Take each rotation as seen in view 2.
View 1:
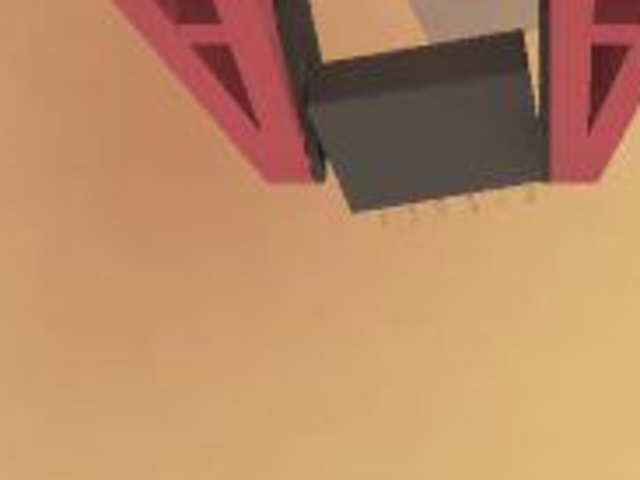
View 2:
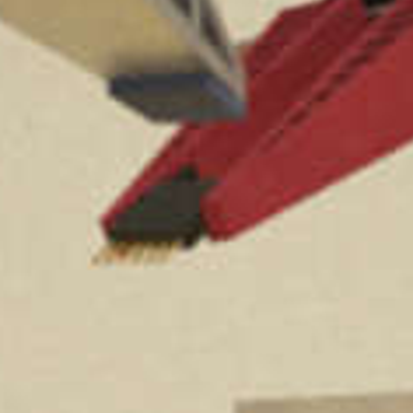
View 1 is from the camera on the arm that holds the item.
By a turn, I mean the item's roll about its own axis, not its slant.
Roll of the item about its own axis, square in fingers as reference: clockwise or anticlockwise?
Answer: clockwise
